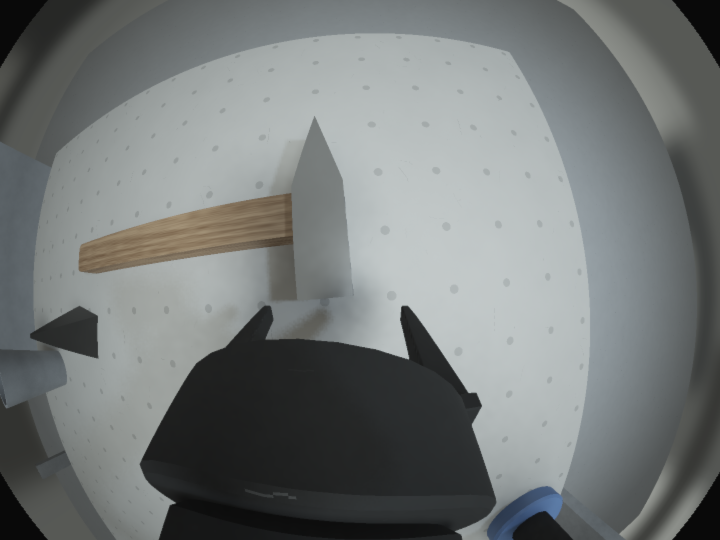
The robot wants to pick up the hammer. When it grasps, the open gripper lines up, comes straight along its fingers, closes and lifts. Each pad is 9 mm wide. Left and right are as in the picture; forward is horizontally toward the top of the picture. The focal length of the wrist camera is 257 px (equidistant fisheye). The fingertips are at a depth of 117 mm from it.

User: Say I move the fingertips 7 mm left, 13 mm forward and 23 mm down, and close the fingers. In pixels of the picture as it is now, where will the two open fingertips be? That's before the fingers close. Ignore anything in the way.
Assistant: (273, 286) and (380, 286)

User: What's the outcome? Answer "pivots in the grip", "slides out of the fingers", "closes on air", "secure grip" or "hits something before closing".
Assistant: pivots in the grip

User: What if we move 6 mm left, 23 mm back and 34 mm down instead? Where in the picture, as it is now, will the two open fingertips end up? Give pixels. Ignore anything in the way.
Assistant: (281, 345) and (381, 346)

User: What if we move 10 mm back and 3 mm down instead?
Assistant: (274, 331) and (399, 332)

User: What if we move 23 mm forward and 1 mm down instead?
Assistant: (273, 264) and (400, 263)

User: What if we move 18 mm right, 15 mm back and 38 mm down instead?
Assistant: (320, 332) and (419, 331)

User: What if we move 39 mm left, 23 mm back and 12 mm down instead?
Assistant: (217, 348) and (321, 355)

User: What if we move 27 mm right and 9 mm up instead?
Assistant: (325, 315) and (461, 312)
